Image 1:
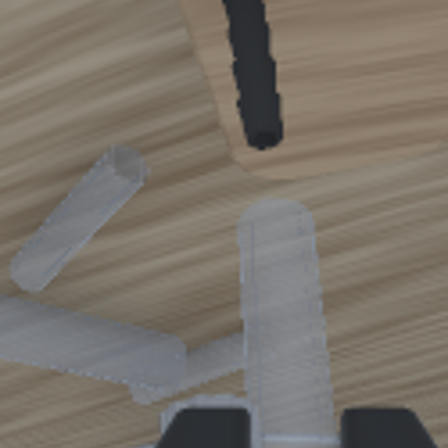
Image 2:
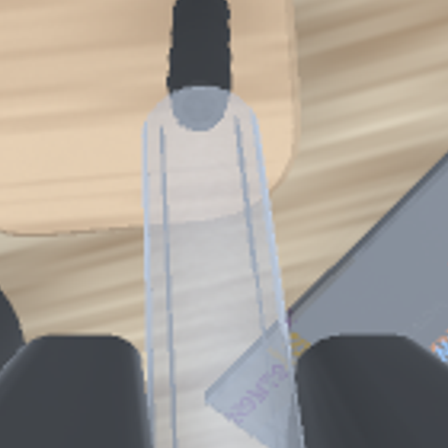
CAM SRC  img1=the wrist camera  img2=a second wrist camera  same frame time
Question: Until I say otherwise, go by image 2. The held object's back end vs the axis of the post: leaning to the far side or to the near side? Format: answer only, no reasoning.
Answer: Far side
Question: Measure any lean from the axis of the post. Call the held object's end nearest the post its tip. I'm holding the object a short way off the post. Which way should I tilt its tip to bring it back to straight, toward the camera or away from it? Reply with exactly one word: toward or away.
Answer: away
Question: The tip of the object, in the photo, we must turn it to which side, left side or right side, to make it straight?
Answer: right
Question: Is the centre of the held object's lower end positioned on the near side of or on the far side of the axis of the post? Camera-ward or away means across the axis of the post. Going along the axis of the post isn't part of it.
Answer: Near side
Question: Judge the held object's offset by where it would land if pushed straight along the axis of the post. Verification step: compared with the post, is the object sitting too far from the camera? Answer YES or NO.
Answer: NO
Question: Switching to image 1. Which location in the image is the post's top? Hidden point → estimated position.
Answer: (264, 138)
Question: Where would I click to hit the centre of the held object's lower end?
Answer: (275, 222)
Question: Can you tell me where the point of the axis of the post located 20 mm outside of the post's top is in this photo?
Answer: (283, 263)
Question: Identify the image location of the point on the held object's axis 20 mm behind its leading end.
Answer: (285, 344)
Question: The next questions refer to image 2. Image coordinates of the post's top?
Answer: (198, 106)
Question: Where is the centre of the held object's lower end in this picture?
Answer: (200, 134)
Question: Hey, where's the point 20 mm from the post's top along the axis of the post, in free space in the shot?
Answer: (196, 197)
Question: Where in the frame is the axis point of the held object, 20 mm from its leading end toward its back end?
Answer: (212, 285)
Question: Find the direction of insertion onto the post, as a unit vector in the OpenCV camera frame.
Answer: [0.11, -0.45, 0.89]
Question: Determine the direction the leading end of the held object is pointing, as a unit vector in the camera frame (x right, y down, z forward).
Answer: [0.05, -0.61, 0.79]
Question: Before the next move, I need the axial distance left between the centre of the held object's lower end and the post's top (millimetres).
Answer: 12.3 mm
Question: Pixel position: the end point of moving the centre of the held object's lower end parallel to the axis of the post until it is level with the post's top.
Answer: (201, 83)
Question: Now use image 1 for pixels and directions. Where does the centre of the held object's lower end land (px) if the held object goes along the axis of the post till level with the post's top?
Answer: (264, 148)
